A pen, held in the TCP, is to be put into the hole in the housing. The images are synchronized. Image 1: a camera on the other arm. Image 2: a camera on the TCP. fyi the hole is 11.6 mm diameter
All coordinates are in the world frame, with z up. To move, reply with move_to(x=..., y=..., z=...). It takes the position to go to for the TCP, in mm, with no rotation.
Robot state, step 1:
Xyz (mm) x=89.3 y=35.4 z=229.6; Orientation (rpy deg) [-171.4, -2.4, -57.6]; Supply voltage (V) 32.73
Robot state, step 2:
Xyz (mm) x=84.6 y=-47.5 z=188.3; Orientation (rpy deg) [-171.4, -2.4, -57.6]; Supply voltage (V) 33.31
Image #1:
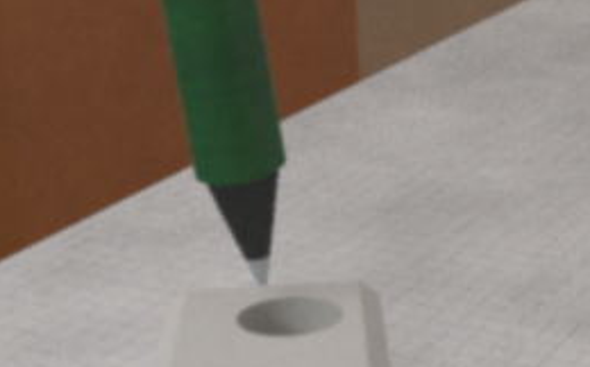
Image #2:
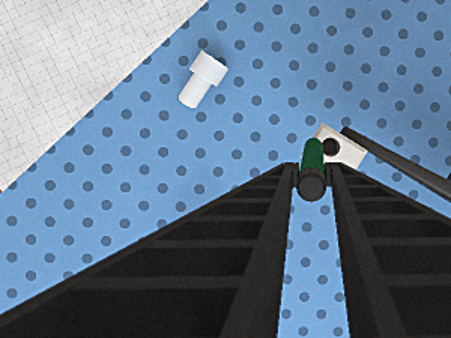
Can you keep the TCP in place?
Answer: move_to(x=84.6, y=-47.5, z=188.3)
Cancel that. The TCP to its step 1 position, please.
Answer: move_to(x=89.3, y=35.4, z=229.6)
